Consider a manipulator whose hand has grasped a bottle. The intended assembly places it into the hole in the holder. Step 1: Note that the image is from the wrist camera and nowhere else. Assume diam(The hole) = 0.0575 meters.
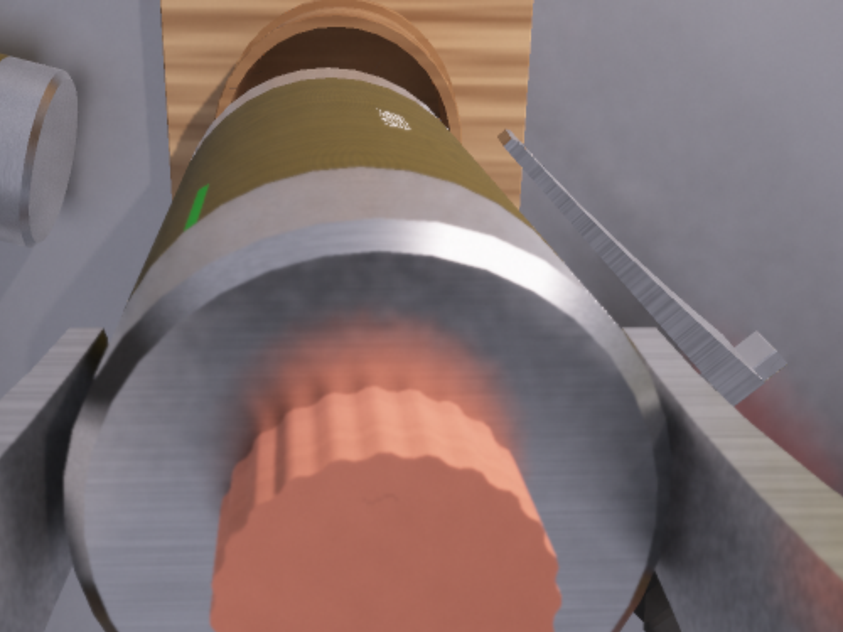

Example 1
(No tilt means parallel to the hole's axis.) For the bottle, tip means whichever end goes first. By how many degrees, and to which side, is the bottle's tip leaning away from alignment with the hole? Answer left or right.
4 degrees, left

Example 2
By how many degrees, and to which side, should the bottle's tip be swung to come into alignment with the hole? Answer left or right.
4 degrees, right

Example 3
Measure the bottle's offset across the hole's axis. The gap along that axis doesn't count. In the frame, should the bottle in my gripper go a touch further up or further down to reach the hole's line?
down

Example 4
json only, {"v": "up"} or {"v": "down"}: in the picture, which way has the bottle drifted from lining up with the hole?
{"v": "up"}

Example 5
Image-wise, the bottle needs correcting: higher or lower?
Lower
